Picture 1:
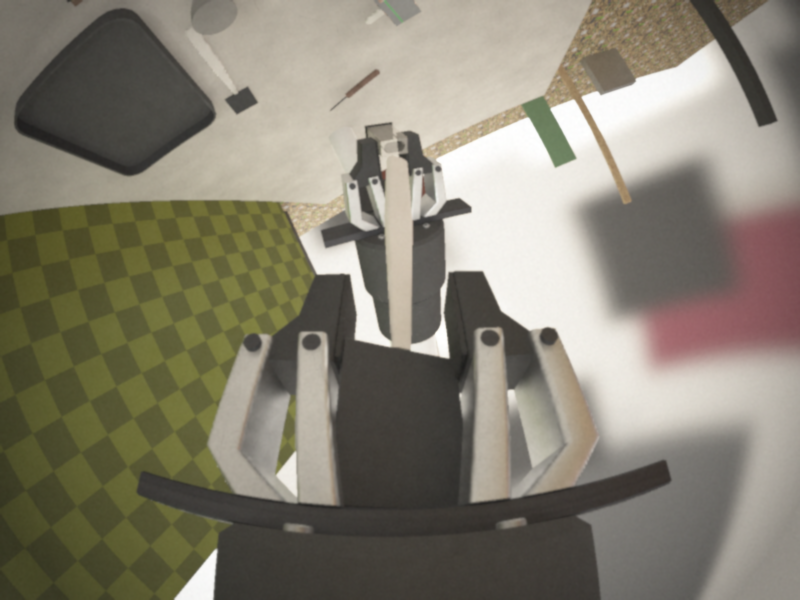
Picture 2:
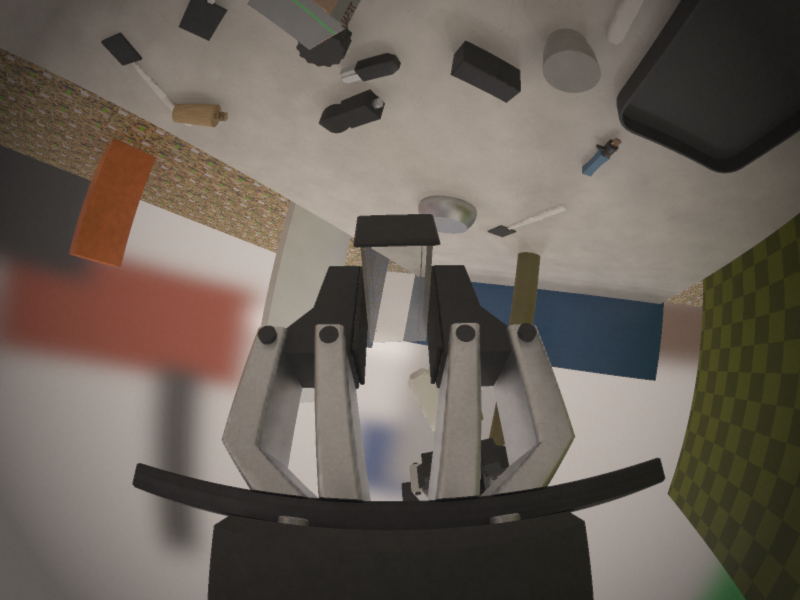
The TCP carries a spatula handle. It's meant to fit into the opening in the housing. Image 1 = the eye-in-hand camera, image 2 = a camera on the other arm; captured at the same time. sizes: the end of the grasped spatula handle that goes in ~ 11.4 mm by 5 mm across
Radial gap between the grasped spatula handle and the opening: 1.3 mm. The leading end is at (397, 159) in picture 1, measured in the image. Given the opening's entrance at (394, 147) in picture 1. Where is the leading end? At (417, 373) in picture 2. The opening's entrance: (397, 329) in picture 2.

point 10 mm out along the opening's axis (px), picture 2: (397, 349)
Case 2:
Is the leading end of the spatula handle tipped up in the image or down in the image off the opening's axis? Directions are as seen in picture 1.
up
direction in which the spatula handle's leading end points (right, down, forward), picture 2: [-0.30, -0.71, -0.63]
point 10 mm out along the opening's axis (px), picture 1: (399, 151)
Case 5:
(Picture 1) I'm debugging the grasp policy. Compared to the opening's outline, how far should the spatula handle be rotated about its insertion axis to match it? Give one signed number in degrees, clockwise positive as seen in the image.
-23°
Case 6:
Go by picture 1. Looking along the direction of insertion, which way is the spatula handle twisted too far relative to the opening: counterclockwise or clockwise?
clockwise
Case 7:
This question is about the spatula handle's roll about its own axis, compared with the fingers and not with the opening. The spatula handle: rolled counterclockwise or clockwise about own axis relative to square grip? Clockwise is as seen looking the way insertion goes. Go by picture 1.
clockwise
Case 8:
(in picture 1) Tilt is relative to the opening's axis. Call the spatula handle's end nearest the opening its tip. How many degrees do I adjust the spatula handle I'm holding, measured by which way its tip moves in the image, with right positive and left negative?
-17°
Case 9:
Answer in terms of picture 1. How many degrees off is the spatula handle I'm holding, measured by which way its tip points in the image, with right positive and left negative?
17°
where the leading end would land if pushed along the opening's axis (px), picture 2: (420, 321)
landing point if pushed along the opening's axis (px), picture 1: (382, 143)
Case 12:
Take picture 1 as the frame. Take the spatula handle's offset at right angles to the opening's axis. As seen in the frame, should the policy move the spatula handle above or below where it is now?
Below
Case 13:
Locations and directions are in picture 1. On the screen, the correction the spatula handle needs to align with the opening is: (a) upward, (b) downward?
(b) downward
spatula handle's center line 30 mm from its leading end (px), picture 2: (434, 408)
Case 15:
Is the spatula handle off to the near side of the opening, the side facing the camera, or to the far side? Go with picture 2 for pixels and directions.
far
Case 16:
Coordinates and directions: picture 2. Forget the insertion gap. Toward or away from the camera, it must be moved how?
Toward the camera
